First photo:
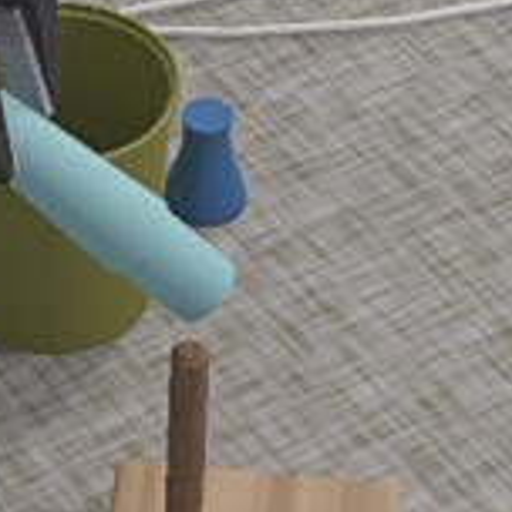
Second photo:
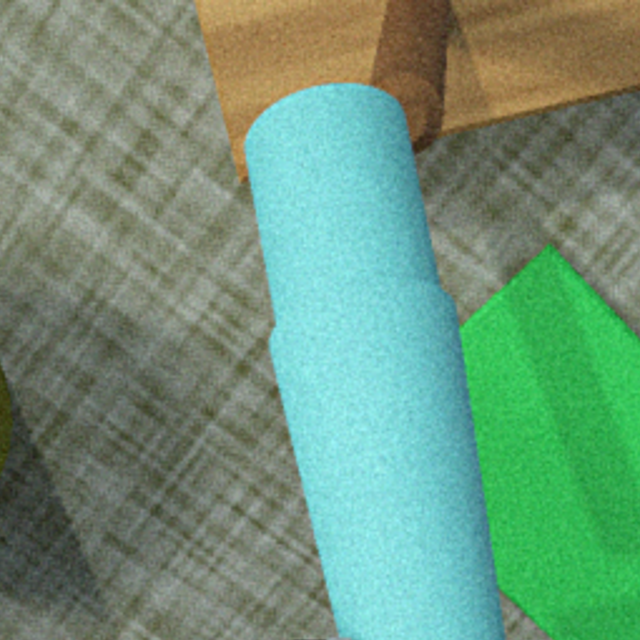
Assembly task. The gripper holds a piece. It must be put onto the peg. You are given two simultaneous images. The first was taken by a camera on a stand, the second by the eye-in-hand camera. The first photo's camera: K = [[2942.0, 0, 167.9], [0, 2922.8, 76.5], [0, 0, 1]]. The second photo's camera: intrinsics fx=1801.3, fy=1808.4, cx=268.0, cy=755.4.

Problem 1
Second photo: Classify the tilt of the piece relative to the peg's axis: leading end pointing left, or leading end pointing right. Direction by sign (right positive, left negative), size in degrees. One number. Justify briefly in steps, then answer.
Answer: Leading end at [324, 133]
30 mm back along its center line: [388, 461]
If it were straight, that would be at [295, 235]
The difference has a component of 92.6 px right
At about 13.56 px/mm, that's 92.6 / 13.56 = 6.8 mm
Its tail end leans asin(6.8 / 30) = 13° that way, so its leading end points left
Answer: -13
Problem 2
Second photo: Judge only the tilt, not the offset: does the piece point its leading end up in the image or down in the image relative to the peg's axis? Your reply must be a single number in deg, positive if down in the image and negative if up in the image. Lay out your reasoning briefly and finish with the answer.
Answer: Leading end at [324, 133]
30 mm back along its center line: [388, 461]
If it were straight, that would be at [295, 235]
The difference has a component of 262.2 px down in the image
At about 13.17 px/mm, that's 262.2 / 13.17 = 19.9 mm
Its tail end leans asin(19.9 / 30) = 42° that way, so its leading end points up in the image
Answer: -42
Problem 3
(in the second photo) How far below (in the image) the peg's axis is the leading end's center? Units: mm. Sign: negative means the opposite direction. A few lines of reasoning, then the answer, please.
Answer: Leading end at [324, 133], peg at [402, 119]
Gap along the axis ≈ 8.7 mm
Pushed straight on, it lands at [331, 110]
Its miss has a component of 7.9 px up in the image
Scale that way ≈ 11.96 px/mm
Offset = 7.9 / 11.96 = 0.7 mm
Answer: -0.7
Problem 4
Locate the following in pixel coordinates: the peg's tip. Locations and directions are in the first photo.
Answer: [190, 348]
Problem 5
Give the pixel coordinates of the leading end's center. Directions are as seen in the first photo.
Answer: [207, 291]
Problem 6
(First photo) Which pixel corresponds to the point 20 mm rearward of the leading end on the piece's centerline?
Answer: [128, 230]
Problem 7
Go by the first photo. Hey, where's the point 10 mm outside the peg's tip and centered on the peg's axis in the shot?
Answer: [191, 308]
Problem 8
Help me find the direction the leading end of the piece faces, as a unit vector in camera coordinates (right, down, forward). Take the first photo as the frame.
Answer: [0.68, 0.57, 0.46]
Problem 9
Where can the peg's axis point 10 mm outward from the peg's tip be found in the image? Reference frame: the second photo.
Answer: [398, 147]
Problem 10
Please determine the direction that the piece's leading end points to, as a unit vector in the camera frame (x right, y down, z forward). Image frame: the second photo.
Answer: [-0.16, -0.95, 0.27]
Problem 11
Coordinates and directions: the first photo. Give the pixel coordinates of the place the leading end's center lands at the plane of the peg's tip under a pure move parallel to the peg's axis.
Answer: [205, 326]
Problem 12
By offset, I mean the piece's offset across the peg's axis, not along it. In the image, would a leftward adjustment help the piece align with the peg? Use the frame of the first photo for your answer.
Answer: Yes
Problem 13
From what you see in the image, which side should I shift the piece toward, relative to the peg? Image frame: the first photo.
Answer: The left
